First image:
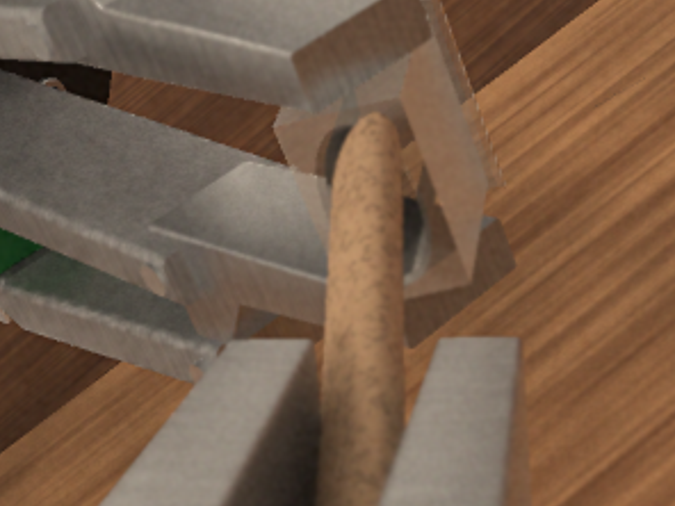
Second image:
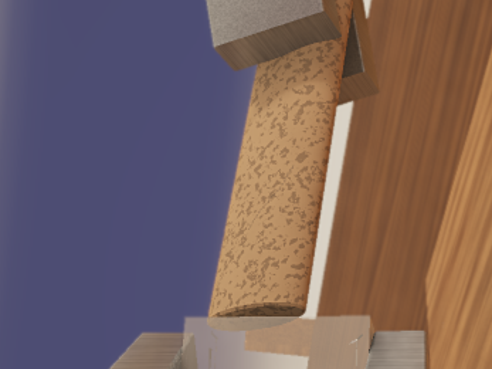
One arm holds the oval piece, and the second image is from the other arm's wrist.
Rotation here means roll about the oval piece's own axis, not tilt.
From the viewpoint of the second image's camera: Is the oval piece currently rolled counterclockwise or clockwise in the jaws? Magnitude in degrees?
Counterclockwise, 15°
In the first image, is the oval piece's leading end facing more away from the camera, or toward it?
Away
